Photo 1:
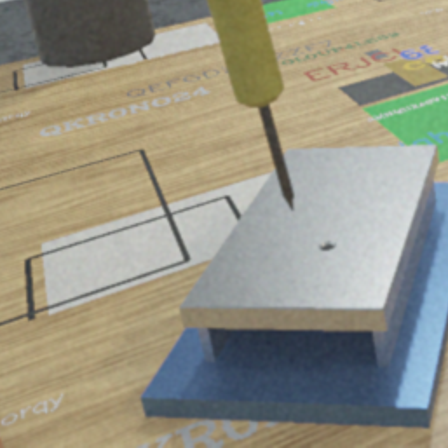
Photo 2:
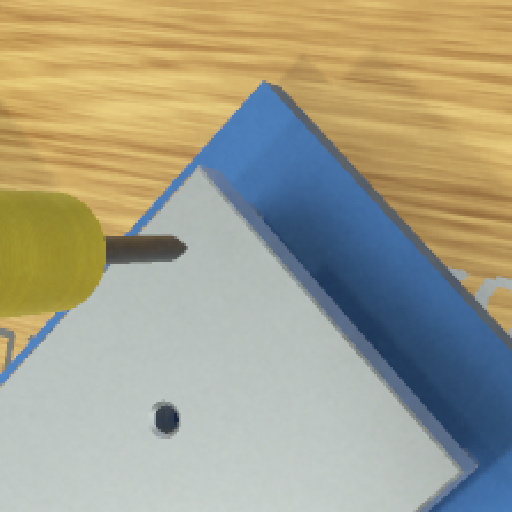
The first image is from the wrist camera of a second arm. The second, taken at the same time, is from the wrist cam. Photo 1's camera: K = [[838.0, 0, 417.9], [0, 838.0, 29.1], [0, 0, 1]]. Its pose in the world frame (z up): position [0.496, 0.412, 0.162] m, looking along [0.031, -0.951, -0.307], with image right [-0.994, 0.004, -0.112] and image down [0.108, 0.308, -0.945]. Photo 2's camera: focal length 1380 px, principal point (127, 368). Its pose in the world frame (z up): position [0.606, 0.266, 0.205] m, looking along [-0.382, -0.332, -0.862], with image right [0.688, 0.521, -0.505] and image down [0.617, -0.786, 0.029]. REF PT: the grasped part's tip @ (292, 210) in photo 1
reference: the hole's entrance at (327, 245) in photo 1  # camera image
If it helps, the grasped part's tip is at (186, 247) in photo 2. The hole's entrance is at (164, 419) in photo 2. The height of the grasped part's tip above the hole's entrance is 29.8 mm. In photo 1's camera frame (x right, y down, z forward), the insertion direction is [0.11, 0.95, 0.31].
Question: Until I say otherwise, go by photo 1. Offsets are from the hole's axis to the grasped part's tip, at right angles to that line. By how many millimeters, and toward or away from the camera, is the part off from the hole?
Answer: 29.4 mm toward the camera.
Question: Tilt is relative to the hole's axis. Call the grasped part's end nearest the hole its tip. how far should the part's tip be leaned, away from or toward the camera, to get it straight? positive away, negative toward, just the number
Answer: +2°
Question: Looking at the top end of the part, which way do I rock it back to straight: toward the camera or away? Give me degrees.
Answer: Toward the camera, 2°
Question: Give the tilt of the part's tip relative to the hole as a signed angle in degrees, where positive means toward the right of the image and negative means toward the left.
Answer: +5°
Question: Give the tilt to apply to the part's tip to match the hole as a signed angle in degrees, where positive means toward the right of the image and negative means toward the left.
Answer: -5°
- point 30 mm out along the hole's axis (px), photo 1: (312, 155)
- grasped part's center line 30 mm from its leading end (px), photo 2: (64, 251)
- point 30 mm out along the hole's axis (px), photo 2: (51, 434)
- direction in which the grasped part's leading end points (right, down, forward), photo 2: [0.45, -0.09, 0.89]
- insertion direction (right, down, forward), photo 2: [0.51, -0.03, 0.86]
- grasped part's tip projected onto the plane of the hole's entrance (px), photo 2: (286, 257)
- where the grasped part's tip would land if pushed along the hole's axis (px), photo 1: (310, 310)
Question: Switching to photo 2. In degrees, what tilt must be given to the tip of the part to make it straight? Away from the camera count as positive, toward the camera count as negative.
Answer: -4°
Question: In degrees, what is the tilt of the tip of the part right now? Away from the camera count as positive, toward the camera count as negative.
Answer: +4°
